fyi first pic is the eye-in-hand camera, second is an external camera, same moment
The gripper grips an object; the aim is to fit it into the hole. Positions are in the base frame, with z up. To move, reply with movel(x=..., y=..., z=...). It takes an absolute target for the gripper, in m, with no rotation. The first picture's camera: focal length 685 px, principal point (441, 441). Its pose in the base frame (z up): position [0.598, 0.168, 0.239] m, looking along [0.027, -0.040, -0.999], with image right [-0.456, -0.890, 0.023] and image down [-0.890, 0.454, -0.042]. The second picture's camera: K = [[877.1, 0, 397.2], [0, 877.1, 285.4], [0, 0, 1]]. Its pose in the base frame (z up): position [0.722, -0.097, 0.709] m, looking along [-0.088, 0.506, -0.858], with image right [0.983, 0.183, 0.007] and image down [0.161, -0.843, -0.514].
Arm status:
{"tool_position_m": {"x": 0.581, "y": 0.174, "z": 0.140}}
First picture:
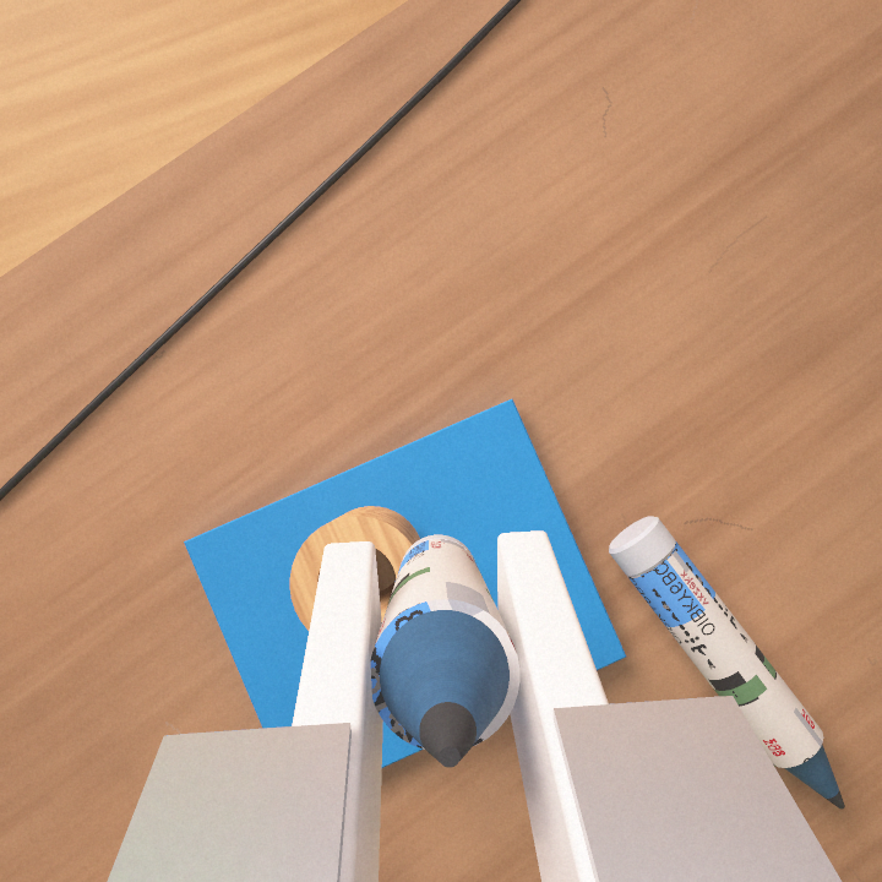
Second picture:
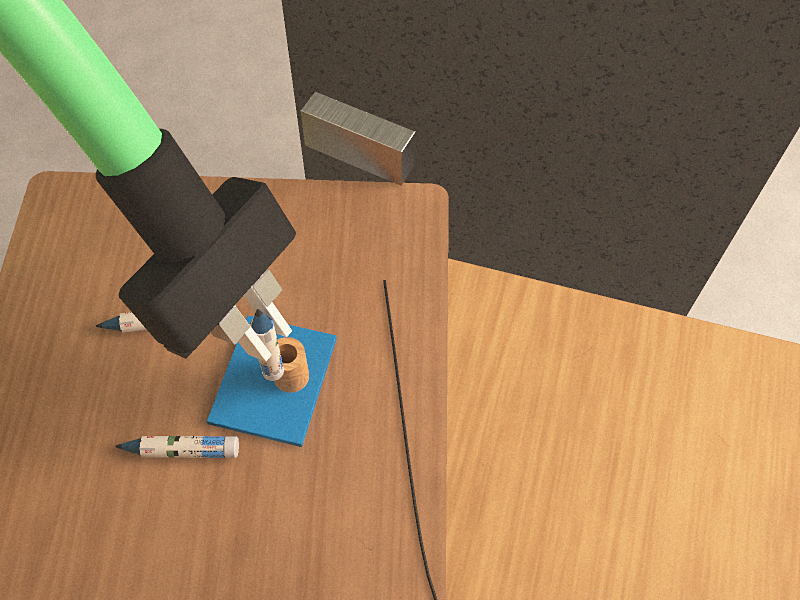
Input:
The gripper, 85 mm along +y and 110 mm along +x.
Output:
movel(x=0.691, y=0.259, z=0.140)
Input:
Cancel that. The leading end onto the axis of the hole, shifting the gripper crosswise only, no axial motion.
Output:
movel(x=0.587, y=0.191, z=0.140)
